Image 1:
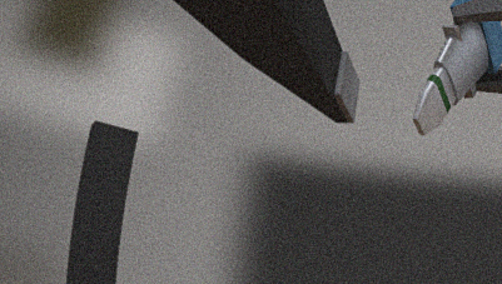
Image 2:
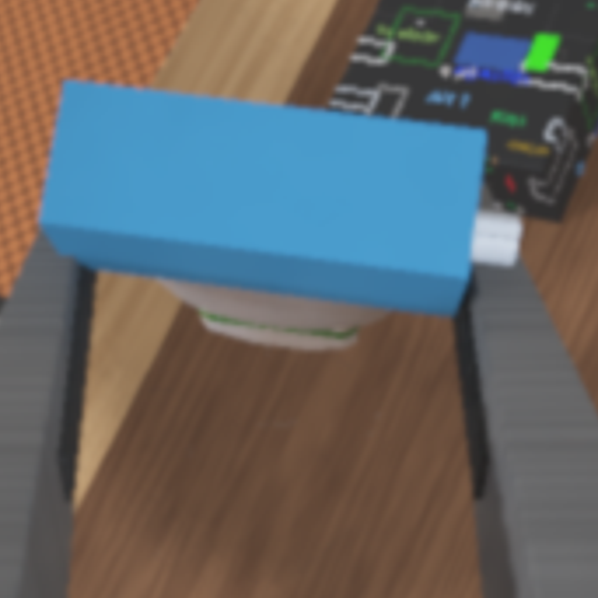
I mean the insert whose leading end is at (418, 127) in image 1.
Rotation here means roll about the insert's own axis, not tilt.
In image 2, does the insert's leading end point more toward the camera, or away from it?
Away
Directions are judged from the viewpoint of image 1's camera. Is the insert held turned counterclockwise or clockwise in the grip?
Counterclockwise
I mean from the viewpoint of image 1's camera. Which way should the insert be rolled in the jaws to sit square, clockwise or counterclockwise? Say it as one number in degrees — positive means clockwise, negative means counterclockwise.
9
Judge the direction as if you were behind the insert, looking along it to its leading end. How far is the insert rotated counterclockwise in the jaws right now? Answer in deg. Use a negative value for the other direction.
-9
